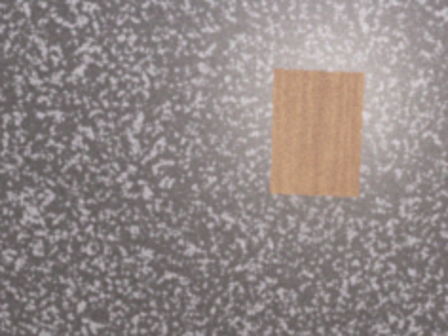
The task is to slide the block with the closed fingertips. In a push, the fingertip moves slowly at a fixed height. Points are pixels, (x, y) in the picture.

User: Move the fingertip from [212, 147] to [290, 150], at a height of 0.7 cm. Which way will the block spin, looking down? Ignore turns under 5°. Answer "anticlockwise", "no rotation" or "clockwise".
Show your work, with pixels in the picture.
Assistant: In the picture, it goes mostly right.
The center of mass is at [317, 132].
The push's line passes below the center of mass.
Pushing right, below the center of mass, turns it counterclockwise.
Answer: anticlockwise
